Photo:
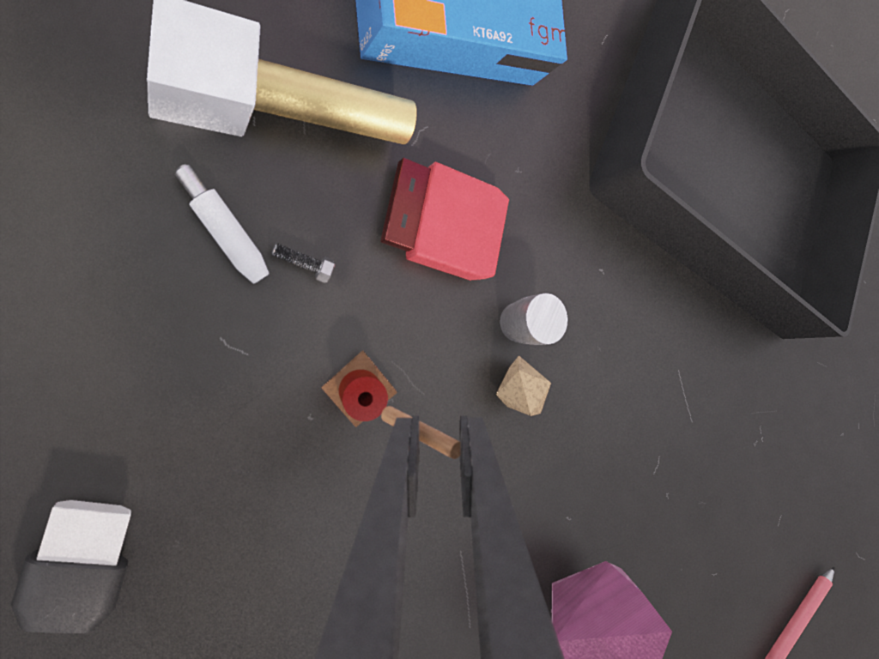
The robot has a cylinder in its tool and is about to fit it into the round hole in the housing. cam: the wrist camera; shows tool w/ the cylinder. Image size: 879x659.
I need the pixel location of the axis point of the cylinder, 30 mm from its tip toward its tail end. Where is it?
(456, 450)

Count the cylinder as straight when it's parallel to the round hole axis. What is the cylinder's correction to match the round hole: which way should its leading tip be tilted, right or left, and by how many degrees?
Right, 28 degrees

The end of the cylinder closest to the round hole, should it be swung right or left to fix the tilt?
It should be swung right.

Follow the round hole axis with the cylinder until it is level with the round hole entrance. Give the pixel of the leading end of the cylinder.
(377, 398)

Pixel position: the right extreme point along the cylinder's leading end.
(394, 411)

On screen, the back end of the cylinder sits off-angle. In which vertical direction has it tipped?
Down

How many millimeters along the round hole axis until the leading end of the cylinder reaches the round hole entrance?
21.3 mm

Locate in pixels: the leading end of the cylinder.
(387, 413)

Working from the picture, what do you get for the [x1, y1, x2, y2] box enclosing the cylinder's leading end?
[381, 406, 394, 421]

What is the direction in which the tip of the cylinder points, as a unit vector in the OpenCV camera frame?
[-0.68, -0.22, 0.70]

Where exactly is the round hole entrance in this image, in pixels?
(365, 399)

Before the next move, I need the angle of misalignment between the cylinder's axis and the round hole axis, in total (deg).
29°
